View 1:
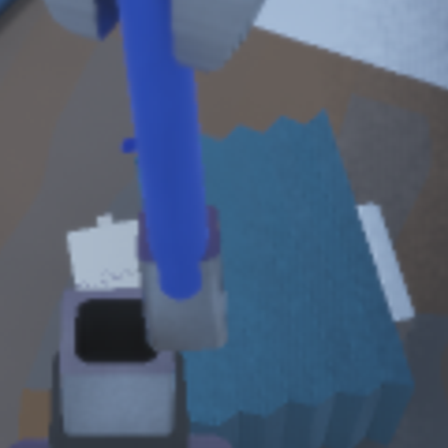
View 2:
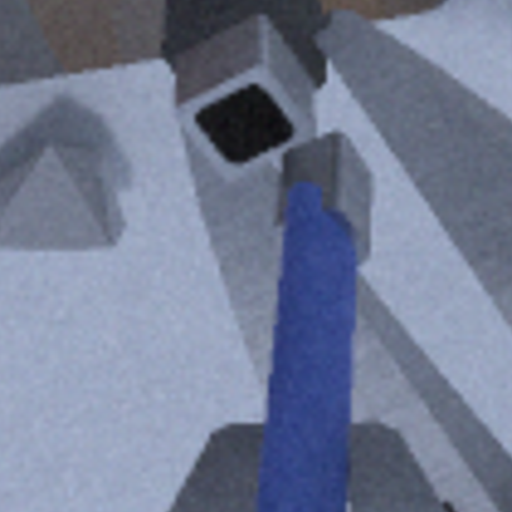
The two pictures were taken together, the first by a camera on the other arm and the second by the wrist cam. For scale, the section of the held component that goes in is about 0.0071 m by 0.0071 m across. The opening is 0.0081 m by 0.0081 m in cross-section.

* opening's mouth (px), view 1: (116, 330)
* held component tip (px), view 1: (187, 322)
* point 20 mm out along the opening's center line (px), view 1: (112, 174)
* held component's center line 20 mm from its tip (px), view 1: (169, 149)
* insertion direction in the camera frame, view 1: [0.03, 0.83, 0.56]
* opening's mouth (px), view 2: (245, 125)
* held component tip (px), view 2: (327, 165)
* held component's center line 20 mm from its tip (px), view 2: (315, 321)
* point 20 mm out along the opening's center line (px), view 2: (246, 269)
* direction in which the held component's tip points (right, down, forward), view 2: [0.08, -0.51, 0.85]
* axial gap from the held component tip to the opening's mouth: 6 mm
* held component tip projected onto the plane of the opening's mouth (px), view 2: (324, 126)
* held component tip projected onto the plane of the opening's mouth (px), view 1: (186, 364)

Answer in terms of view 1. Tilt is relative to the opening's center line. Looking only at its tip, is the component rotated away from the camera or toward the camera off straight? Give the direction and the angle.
Toward the camera, 2.1°

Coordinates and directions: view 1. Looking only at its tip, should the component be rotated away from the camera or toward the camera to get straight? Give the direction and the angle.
Away from the camera, 2.1°

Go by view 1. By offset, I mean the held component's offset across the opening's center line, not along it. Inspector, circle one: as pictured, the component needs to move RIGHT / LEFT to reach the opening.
Left

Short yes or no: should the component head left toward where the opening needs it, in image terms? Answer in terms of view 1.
Yes

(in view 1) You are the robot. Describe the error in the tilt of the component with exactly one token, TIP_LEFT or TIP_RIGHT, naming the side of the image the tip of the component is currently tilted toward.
TIP_RIGHT

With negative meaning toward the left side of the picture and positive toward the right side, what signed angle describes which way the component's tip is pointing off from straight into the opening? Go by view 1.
+5.2°

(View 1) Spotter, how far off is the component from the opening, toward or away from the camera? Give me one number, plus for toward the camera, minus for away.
+4 mm

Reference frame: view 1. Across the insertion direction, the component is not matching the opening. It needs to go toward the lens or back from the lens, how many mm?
Back from the lens, 4 mm.
